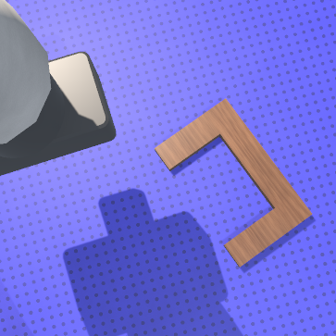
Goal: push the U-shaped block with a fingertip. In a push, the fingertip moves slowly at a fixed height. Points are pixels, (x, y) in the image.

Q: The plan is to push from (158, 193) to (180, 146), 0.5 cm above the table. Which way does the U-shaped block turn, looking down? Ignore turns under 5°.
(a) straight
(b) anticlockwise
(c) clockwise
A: c

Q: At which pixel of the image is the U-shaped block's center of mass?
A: (240, 175)

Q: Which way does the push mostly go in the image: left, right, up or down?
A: up
